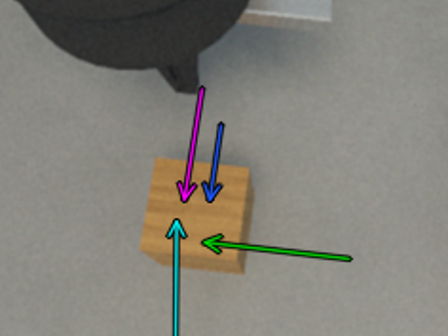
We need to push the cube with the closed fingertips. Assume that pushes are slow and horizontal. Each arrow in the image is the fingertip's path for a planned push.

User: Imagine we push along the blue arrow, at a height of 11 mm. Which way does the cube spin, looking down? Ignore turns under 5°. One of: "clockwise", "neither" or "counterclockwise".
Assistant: neither
